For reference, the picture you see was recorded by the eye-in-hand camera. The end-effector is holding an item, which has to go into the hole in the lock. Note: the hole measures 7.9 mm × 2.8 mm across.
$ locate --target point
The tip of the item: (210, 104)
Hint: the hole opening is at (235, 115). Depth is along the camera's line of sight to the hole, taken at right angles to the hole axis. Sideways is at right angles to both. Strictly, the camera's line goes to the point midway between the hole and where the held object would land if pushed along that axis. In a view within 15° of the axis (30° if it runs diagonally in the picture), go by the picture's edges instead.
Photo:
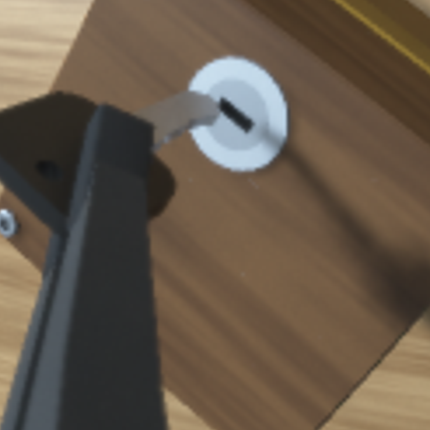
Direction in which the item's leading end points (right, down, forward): [0.45, -0.24, 0.86]
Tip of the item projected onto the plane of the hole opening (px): (233, 93)
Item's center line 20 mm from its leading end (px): (146, 133)

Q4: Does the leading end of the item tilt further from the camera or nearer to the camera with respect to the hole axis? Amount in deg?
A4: 0 degrees
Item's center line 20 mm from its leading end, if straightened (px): (146, 133)
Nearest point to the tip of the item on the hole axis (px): (212, 126)

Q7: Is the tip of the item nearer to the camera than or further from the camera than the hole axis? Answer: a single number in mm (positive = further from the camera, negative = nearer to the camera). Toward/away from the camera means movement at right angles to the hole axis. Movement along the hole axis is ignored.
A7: -2
